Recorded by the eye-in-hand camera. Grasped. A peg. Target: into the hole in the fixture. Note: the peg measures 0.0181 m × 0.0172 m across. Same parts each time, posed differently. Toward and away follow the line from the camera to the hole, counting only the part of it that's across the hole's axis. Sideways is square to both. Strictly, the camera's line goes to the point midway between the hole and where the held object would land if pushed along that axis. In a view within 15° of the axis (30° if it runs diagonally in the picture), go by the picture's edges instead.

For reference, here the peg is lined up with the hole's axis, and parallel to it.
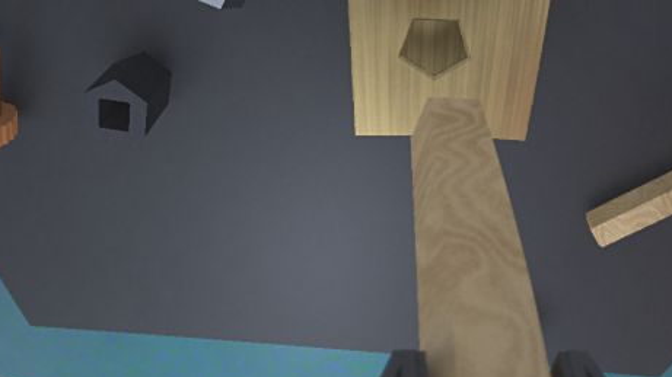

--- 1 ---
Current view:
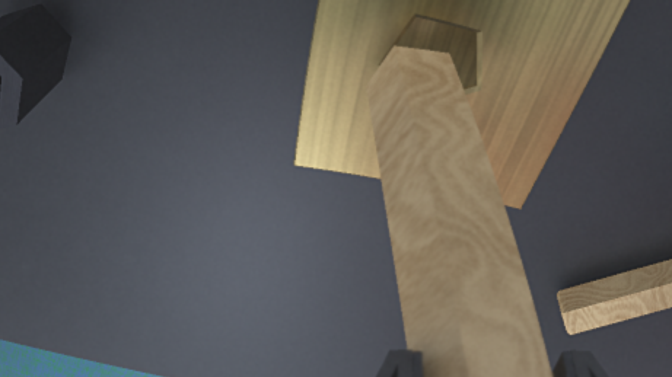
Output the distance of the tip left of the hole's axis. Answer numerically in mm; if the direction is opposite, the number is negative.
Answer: 5.3
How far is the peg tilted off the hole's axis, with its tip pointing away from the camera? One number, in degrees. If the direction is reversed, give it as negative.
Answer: -13
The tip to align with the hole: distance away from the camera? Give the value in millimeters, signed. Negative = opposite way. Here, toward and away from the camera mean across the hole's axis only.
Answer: -0.8
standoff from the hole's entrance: 4.5 mm

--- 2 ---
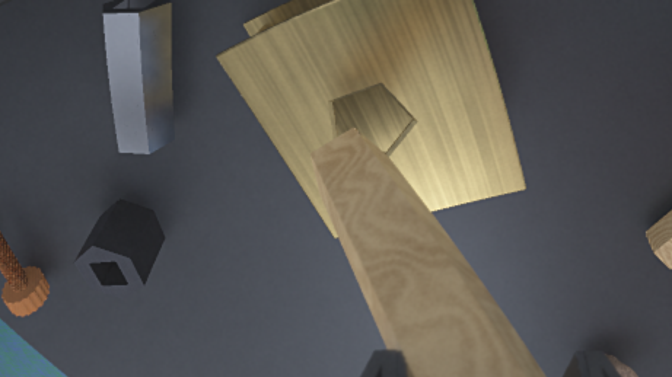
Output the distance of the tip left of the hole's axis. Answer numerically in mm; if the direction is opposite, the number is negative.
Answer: 4.1
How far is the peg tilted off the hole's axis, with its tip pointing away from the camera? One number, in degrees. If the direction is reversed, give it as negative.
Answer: 11
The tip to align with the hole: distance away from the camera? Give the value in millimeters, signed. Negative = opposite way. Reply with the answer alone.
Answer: -1.8
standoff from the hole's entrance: 17.5 mm

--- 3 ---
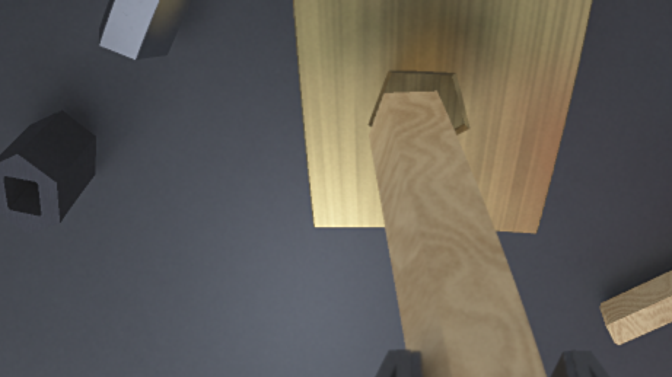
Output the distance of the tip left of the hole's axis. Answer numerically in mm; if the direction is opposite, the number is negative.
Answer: 2.6
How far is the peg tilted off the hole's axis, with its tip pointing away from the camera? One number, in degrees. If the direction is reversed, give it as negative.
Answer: -6
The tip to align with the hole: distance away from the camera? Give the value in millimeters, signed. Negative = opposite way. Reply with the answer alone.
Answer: -1.2
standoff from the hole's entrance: 1.6 mm

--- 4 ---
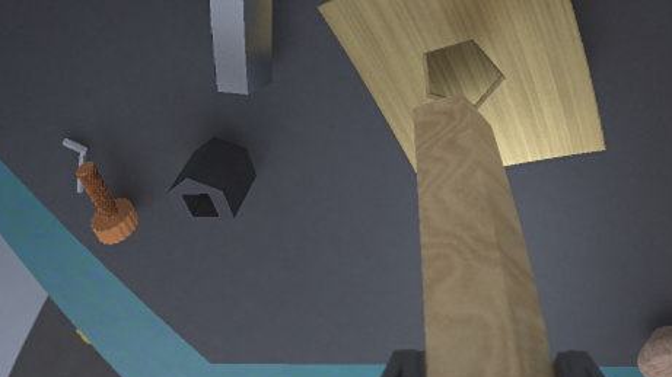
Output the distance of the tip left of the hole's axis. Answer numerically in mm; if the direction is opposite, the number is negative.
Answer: 0.9
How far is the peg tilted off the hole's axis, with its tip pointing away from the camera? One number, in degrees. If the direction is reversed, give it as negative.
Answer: 6
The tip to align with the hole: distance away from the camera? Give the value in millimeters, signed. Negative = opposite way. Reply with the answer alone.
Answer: 2.0
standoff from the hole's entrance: 28.4 mm

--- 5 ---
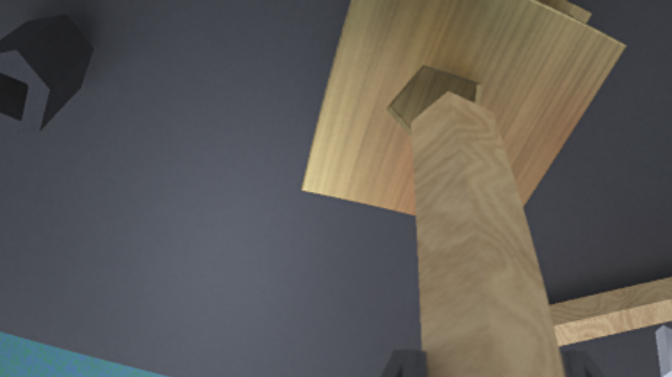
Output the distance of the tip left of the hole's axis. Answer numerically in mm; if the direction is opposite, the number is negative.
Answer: -2.8
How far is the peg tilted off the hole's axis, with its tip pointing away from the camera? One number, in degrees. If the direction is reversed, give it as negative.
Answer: 0
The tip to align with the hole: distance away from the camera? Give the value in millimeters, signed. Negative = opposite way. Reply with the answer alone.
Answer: -0.9
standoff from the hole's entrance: 7.6 mm

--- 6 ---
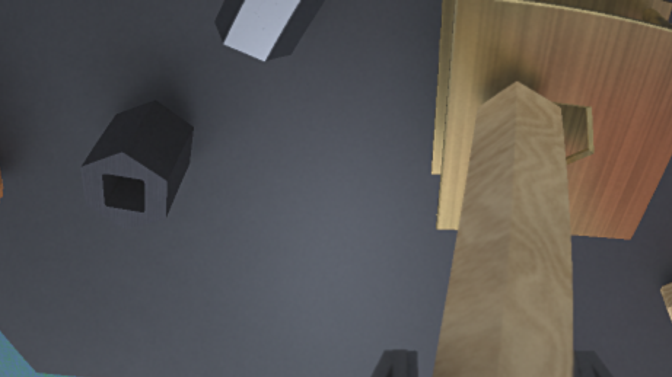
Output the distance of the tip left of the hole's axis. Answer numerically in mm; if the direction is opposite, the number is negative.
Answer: 5.7
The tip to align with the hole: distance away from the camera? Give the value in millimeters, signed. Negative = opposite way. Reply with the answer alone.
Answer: 11.8
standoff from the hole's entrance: 4.2 mm

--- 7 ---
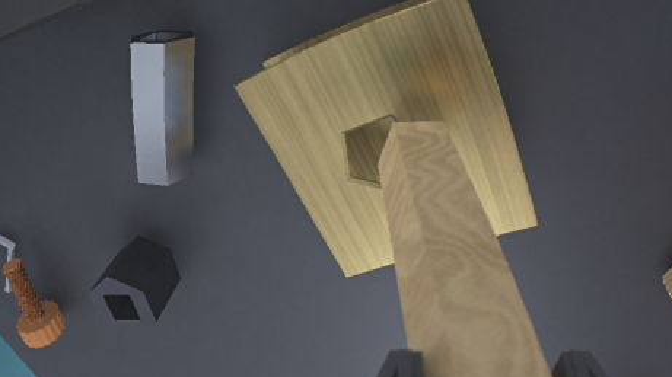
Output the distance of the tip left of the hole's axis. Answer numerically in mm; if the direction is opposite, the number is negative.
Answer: -8.3
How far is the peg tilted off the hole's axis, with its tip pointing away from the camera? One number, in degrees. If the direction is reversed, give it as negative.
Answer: -2
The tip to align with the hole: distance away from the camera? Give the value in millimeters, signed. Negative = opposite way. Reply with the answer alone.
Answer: 8.0
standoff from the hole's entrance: 11.6 mm
